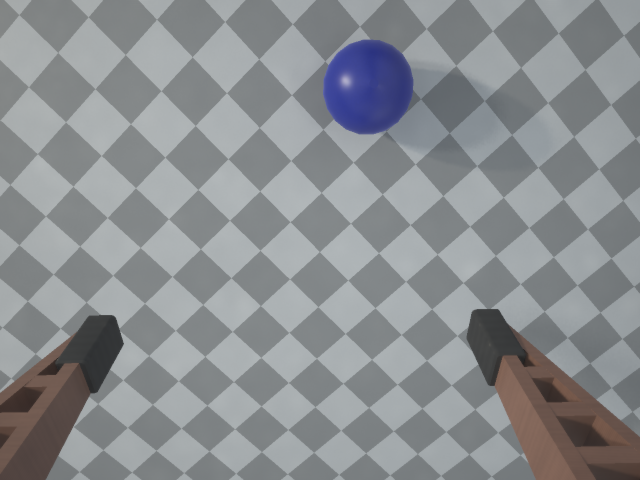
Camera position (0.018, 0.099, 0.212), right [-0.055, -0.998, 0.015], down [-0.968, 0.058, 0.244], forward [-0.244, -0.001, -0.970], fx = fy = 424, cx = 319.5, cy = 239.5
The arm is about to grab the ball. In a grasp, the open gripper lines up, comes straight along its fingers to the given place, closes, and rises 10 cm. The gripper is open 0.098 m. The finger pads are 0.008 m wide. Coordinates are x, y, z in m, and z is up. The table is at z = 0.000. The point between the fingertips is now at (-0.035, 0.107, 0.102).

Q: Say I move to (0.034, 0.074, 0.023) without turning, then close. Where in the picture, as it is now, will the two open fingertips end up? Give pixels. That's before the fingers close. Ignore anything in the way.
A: (252, 91) and (484, 89)

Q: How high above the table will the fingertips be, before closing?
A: 0.023 m

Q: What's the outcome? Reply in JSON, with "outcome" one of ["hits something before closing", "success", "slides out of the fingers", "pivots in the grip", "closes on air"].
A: {"outcome": "success"}
